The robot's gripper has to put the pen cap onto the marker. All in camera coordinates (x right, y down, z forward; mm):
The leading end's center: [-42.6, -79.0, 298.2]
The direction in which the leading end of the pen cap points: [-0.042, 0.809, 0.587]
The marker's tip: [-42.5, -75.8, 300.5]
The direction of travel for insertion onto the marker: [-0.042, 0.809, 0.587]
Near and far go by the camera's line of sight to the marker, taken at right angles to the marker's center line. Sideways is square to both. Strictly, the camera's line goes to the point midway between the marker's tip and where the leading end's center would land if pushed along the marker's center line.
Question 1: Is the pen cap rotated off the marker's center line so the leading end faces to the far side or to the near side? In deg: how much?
0 degrees
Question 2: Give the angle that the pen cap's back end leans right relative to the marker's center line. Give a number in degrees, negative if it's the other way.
0
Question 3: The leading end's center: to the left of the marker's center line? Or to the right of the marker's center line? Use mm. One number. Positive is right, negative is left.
-0.2
